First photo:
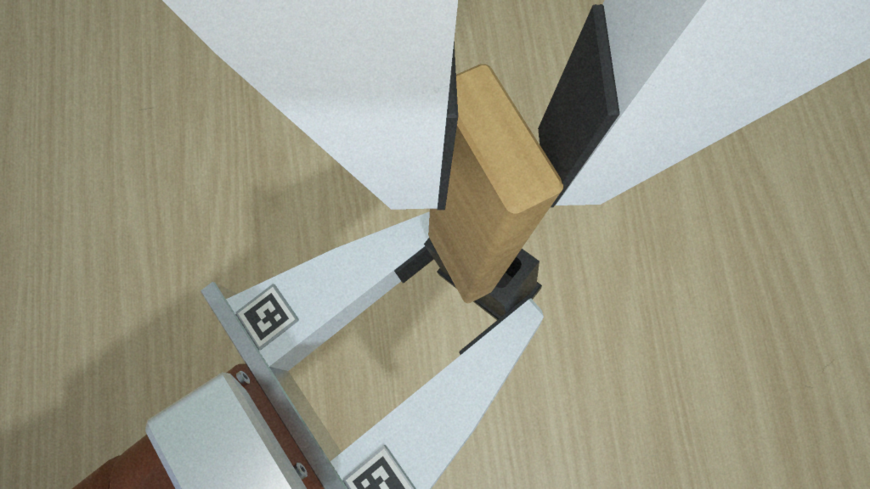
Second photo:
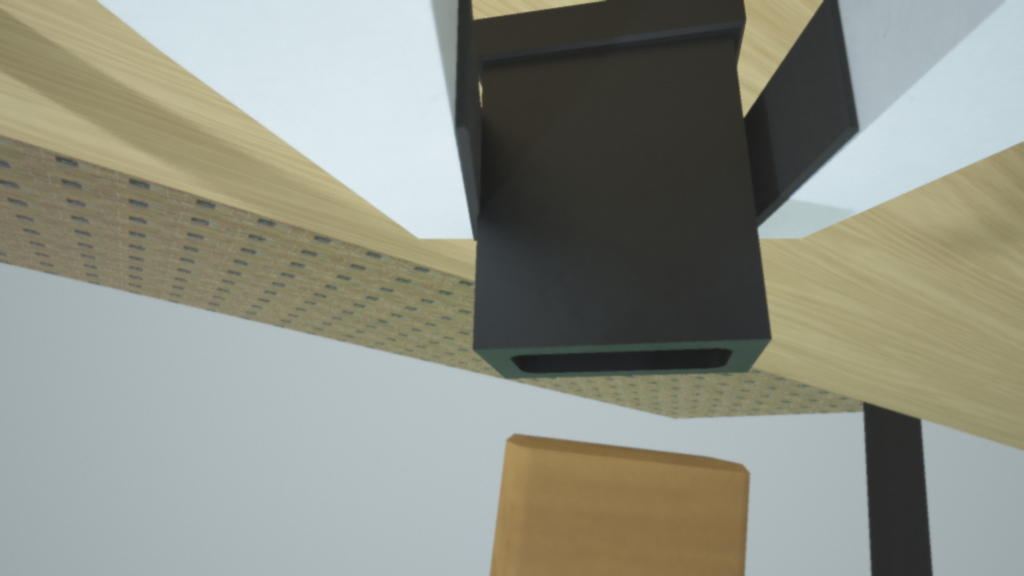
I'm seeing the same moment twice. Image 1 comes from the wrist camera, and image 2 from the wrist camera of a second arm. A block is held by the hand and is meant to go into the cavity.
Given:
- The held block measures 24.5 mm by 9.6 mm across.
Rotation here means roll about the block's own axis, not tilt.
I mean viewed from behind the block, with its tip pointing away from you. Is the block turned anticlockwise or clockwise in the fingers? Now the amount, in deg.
anticlockwise, 25 degrees
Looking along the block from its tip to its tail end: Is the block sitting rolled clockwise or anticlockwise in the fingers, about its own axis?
clockwise
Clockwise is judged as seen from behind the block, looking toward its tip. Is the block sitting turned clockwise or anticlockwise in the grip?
anticlockwise
